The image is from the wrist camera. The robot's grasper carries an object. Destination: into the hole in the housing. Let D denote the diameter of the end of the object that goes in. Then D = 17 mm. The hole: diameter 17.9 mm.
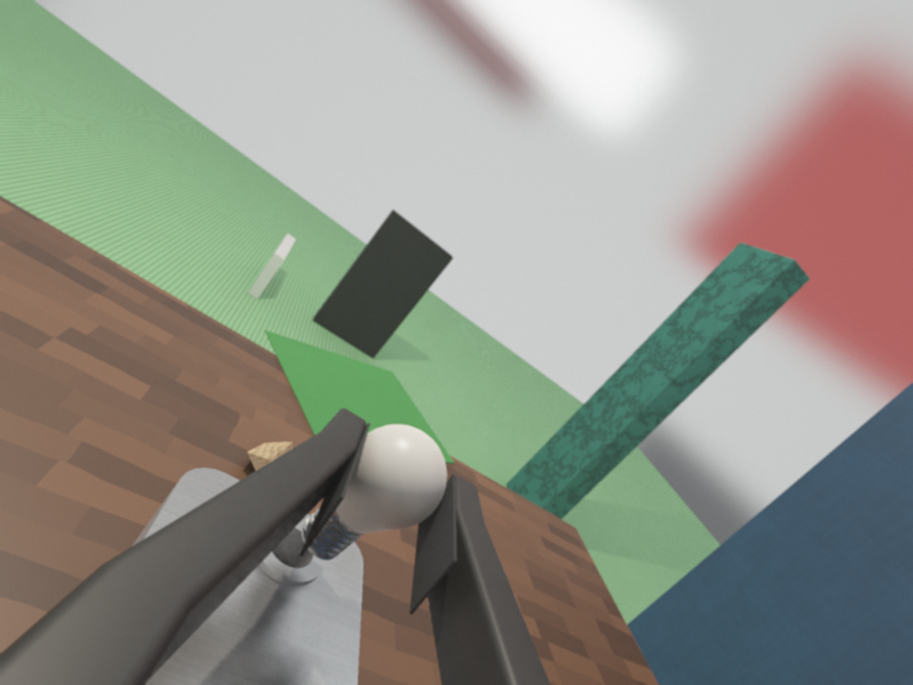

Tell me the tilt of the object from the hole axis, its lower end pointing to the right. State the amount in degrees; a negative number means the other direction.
-8

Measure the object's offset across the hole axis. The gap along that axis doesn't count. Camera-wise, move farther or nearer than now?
Farther
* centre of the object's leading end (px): (319, 539)
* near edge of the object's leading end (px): (309, 551)
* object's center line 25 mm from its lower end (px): (370, 497)
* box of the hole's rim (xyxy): [268, 525, 313, 568]
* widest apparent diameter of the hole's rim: 50 px
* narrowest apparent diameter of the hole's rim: 37 px
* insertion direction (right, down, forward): [-0.63, 0.74, 0.24]
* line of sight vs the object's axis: 53 deg
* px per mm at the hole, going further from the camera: 2.0
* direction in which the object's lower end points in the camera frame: [-0.73, 0.64, 0.22]
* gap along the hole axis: 12.5 mm
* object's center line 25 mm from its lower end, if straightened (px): (361, 490)
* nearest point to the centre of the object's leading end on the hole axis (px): (311, 523)
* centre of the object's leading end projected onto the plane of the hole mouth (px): (299, 562)
